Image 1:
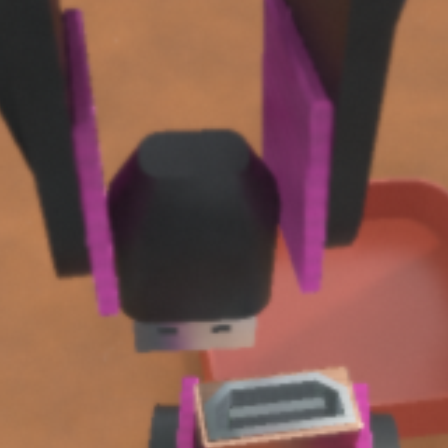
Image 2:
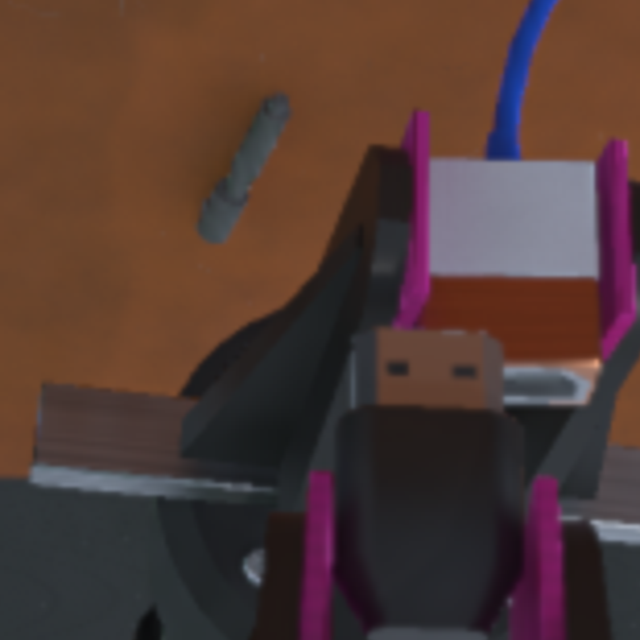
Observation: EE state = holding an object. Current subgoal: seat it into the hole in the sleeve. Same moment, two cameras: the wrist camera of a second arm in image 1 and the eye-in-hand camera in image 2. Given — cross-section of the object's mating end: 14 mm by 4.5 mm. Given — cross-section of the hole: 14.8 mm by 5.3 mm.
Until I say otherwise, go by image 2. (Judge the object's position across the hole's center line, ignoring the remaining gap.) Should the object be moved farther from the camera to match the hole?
Yes
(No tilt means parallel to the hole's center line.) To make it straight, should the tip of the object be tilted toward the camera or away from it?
The tip should be tilted 2° away from the camera.
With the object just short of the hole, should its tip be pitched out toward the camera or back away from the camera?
Back away from the camera
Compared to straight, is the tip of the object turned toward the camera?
Yes
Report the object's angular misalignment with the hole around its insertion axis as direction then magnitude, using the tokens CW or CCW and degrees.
CW 4
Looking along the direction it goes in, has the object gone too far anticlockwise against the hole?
No
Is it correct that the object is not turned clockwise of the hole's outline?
No
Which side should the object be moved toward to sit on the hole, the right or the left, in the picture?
right
